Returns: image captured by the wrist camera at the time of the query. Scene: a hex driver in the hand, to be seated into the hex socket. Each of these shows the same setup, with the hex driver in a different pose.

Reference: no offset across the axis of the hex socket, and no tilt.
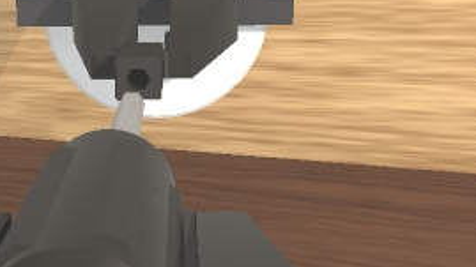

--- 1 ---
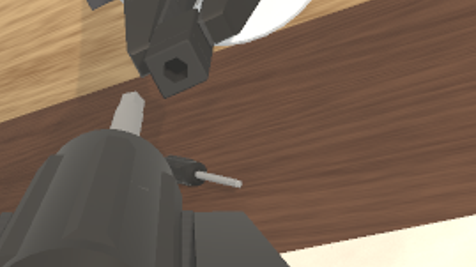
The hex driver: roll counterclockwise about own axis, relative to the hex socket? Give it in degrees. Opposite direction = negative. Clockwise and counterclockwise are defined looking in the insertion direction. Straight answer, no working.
-14
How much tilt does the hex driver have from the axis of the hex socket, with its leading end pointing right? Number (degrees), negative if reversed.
-2
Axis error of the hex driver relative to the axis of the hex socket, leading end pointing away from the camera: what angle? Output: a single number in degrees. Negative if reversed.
10
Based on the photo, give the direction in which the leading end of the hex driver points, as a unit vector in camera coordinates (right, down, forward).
[-0.02, -0.17, 0.99]

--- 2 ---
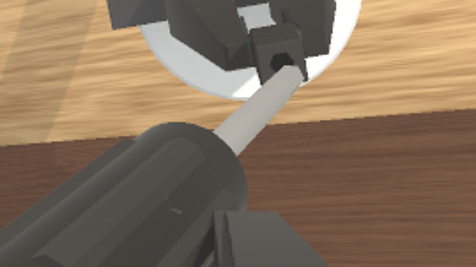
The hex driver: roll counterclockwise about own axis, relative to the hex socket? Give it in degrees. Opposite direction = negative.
-10
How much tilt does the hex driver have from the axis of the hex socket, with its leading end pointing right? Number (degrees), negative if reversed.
19
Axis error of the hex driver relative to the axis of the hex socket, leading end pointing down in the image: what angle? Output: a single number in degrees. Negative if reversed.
-3
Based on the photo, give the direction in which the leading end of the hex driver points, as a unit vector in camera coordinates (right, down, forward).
[0.33, -0.23, 0.91]

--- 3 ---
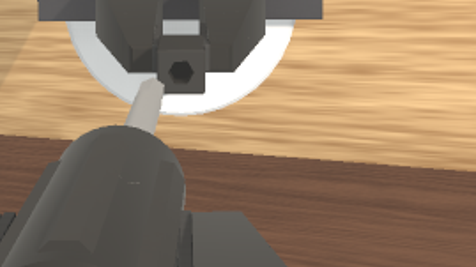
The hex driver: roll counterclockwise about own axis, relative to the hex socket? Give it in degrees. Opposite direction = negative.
23
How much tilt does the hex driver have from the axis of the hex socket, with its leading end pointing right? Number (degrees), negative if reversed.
3
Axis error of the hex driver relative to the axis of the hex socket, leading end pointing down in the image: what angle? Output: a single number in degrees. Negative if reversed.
-2
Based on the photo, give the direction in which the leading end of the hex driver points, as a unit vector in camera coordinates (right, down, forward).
[0.03, -0.20, 0.98]

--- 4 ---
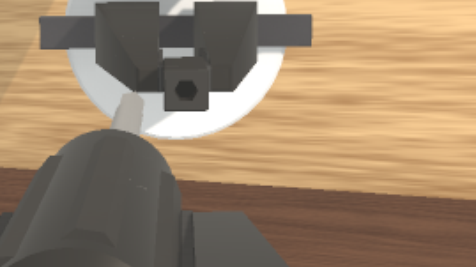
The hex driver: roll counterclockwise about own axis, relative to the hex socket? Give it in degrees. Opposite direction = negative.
13
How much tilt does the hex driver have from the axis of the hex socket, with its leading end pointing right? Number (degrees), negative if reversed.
1
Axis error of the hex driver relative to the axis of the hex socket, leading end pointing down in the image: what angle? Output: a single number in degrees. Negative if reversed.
-2
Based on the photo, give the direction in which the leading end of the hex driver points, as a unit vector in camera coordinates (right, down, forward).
[-0.02, -0.17, 0.99]

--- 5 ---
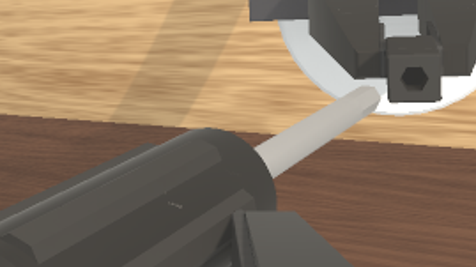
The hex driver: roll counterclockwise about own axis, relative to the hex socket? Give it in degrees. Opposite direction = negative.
1
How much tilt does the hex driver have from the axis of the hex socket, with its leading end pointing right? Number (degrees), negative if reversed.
19
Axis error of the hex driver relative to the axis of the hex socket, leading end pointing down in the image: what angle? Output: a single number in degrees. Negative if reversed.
-2
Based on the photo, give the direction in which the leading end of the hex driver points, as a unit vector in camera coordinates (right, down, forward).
[0.49, -0.18, 0.85]

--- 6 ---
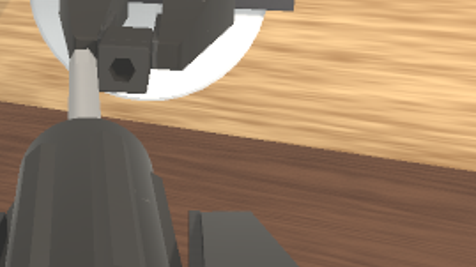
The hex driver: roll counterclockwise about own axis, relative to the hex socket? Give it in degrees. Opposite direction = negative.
6
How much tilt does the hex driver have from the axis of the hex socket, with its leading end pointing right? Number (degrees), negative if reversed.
-6
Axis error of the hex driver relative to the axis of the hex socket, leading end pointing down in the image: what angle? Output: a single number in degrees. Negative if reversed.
-5
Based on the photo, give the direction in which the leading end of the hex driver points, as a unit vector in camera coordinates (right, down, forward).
[-0.13, -0.28, 0.95]

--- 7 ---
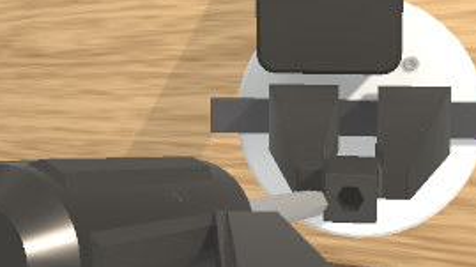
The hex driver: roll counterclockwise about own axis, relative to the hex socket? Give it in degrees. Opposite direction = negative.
-3
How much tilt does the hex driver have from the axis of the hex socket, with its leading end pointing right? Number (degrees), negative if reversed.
13
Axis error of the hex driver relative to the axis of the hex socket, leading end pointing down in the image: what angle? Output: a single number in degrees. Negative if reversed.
7
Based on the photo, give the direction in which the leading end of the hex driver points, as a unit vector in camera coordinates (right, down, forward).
[0.39, 0.08, 0.92]
